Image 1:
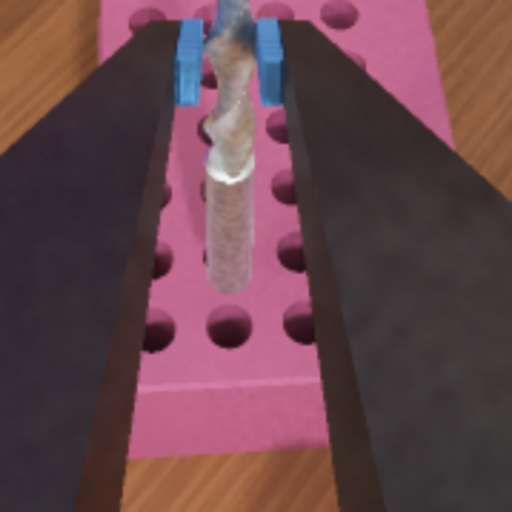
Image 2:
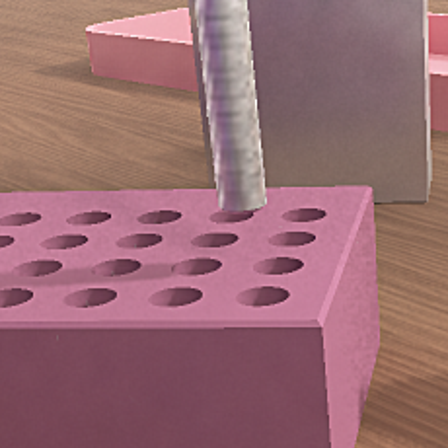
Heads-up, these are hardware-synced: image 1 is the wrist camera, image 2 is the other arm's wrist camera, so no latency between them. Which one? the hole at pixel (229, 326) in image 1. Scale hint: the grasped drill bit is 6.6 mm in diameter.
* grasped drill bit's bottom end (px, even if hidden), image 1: (229, 276)
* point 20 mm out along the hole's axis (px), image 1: (229, 265)
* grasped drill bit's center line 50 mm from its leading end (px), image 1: (229, 83)
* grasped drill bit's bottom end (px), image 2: (243, 208)
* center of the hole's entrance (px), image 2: (278, 265)
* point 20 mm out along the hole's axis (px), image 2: (264, 120)
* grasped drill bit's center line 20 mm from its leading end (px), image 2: (226, 56)
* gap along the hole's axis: 8.2 mm
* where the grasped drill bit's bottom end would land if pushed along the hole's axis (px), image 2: (249, 265)
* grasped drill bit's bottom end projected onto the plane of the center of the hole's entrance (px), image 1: (229, 300)
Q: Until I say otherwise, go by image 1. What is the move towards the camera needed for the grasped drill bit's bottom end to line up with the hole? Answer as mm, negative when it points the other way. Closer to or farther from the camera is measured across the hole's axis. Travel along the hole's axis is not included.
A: 4.2
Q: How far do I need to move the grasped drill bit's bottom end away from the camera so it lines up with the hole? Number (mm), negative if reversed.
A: -4.2
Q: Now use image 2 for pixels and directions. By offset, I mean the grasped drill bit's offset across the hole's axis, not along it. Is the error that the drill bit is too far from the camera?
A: Yes
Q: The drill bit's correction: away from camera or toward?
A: Toward the camera.
